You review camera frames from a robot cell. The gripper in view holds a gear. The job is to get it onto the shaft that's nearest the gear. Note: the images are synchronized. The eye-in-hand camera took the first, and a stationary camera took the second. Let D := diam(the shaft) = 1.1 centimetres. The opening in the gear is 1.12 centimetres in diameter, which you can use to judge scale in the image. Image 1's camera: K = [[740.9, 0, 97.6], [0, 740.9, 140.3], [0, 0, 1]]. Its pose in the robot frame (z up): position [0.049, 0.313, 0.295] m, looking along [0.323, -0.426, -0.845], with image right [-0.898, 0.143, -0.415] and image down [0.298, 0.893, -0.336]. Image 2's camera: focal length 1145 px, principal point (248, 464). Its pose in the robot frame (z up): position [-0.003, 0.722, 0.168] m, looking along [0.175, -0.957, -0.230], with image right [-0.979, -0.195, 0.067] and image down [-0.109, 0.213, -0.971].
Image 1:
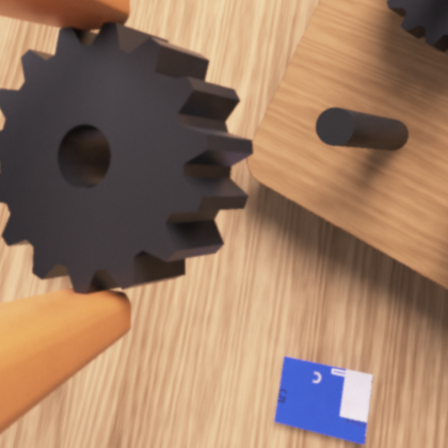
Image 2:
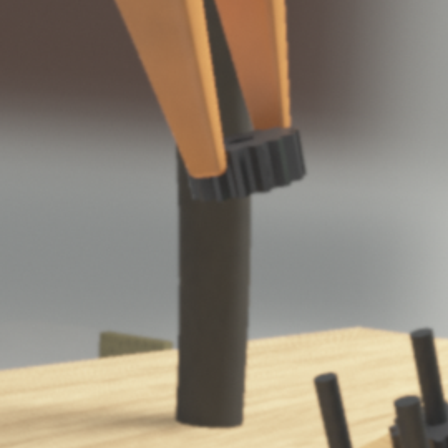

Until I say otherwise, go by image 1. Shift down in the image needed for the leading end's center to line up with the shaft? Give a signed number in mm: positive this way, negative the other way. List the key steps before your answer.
Leading end at (138, 159), shaft at (334, 126)
Gap along the axis ≈ 88.2 mm
Pushed straight on, it lands at (302, 162)
Its miss has a component of 38.6 px down in the image
Scale that way ≈ 3.51 px/mm
Offset = 38.6 / 3.51 = 11.0 mm
Answer: -11.0

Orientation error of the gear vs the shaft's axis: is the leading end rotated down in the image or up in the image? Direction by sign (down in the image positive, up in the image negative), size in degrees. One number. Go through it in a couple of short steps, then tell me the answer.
Leading end at (138, 159)
10 mm back along its center line: (109, 158)
If it were straight, that would be at (108, 159)
The difference has a component of 1.3 px up in the image
At about 5.54 px/mm, that's 1.3 / 5.54 = 0.2 mm
Its tail end leans asin(0.2 / 10) = 1° that way, so its leading end points down in the image
Answer: +1

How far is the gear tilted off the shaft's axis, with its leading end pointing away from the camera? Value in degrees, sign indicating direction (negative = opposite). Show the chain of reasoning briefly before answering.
Leading end at (138, 159)
10 mm back along its center line: (109, 158)
If it were straight, that would be at (108, 159)
The difference has a component of 0.9 px toward the camera
At about 4.56 px/mm, that's 0.9 / 4.56 = 0.2 mm
Its tail end leans asin(0.2 / 10) = 1° that way, so its leading end points away from the camera
Answer: +1

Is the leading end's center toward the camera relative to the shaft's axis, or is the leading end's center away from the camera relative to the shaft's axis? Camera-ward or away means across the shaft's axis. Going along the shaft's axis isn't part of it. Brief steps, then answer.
Image 1: leading end at (138, 159), shaft at (334, 126)
Image 2: leading end at (249, 185), shaft at (325, 376)
Let g be the gap along the axis, d the offset away from image 1's camera, and s the offset downward in image 1
s ≈ 11.0 mm
In image 1 it looks 34.4 mm out along the axis: 0.31 g + 0.95 d - 0.08 s = 34.4
In image 2 it looks 81.5 mm out along the axis: 0.94 g + 0.2 d - 0.28 s = 81.5
Solving: g = 88.2 mm, d = 8.4 mm
Answer: away
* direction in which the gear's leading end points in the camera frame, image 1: [0.56, 0.05, 0.83]
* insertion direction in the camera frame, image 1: [0.58, 0.03, 0.81]
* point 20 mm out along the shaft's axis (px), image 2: (315, 333)
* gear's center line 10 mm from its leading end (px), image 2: (244, 161)
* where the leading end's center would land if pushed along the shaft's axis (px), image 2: (296, 386)
